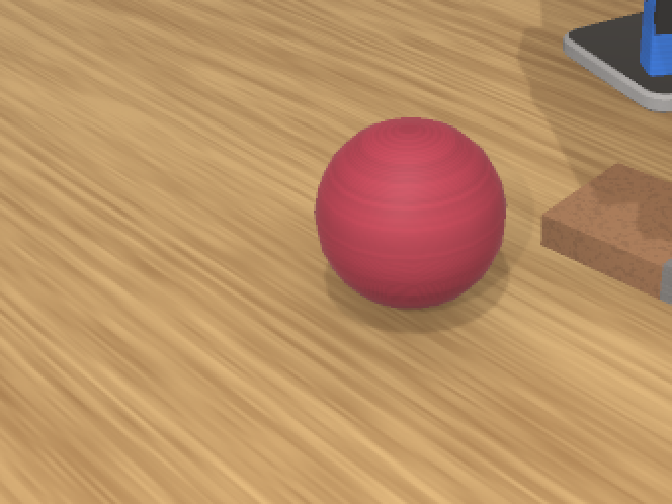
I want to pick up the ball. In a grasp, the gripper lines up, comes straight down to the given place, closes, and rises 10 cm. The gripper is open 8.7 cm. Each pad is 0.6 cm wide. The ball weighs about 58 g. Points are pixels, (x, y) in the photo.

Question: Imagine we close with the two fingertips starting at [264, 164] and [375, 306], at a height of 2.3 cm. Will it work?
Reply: No.
